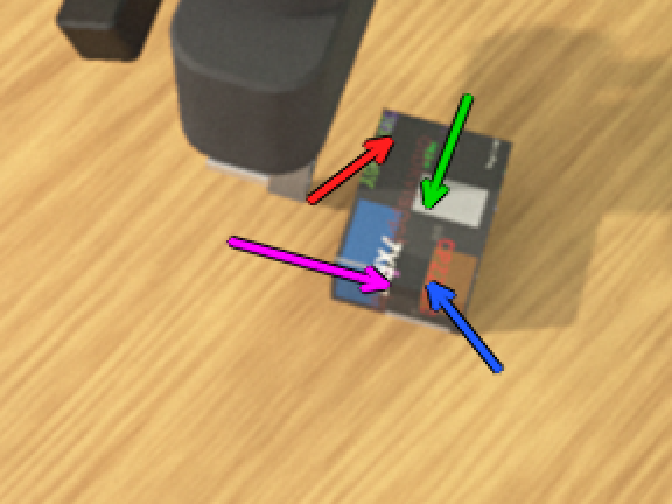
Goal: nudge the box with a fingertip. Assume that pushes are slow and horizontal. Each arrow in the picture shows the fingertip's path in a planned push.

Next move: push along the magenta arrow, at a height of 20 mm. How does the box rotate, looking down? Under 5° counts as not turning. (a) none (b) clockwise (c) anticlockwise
c
